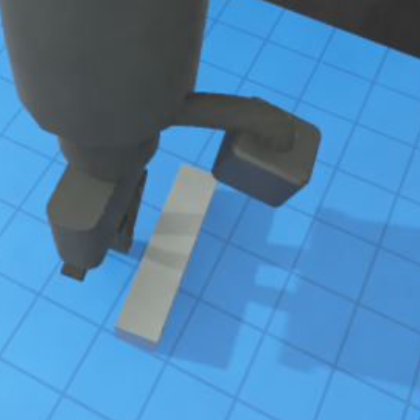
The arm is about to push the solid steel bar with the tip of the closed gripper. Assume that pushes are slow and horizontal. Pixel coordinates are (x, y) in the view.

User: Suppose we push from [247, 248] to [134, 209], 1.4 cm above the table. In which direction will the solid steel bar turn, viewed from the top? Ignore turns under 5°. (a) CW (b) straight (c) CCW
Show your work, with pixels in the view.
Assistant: In the view, it goes mostly left.
The center of mass is at [168, 254].
The push's line passes above the center of mass.
Pushing left, above the center of mass, turns it counterclockwise.
Answer: c
